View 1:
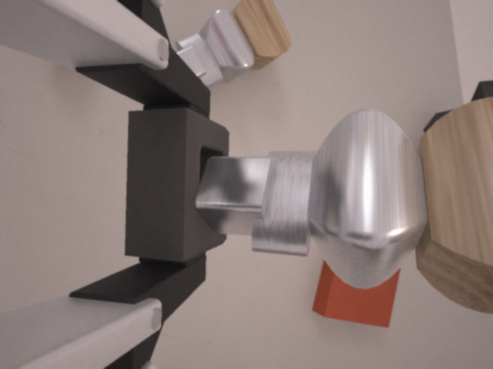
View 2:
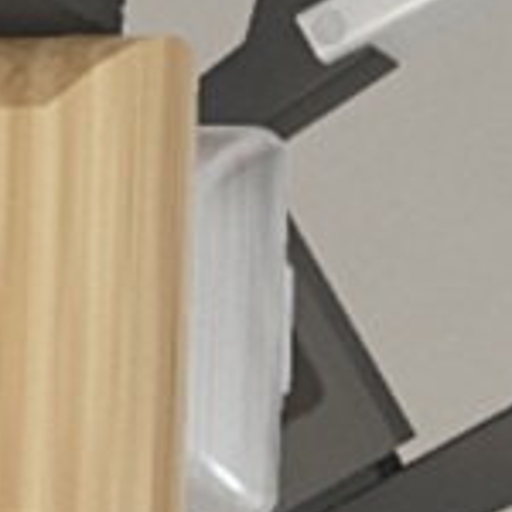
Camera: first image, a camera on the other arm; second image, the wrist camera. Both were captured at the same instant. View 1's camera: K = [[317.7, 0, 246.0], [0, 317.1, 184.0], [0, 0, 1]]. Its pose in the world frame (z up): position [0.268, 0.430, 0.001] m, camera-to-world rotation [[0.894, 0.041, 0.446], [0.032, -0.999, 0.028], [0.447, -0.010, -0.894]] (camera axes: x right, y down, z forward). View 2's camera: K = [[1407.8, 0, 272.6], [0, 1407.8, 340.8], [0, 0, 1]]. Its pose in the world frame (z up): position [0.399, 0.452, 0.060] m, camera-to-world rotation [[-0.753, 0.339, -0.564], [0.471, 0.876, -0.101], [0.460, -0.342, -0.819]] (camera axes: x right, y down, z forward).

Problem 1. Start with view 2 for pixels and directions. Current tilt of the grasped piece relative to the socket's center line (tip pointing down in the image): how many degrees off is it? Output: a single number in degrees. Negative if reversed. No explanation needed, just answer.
+1
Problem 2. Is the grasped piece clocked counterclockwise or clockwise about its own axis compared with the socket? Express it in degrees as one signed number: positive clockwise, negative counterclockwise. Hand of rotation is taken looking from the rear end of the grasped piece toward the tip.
+32
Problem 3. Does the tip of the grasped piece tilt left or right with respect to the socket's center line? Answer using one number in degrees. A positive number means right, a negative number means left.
-1
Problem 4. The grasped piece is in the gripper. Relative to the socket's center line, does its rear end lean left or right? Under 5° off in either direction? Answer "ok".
ok
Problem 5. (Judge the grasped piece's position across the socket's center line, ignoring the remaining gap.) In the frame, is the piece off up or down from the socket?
up
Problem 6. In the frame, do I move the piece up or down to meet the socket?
down
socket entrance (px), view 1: (213, 179)
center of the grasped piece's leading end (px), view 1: (211, 195)
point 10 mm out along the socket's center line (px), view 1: (244, 179)
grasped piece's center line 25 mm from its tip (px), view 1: (292, 198)
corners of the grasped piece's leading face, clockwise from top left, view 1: (208, 155), (227, 186), (214, 233), (192, 206)
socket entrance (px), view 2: (228, 370)
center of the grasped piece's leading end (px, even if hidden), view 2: (222, 328)
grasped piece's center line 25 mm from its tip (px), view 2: (168, 325)
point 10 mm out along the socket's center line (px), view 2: (208, 373)
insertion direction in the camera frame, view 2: [0.22, -0.01, 0.98]
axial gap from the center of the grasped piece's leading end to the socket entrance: 0.4 mm
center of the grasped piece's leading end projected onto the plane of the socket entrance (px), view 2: (222, 328)
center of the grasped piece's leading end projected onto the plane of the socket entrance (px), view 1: (210, 195)
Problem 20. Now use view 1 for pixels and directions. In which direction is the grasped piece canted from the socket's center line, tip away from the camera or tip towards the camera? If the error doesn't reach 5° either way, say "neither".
neither
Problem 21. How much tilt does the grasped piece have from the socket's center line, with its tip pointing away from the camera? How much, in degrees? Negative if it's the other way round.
+1
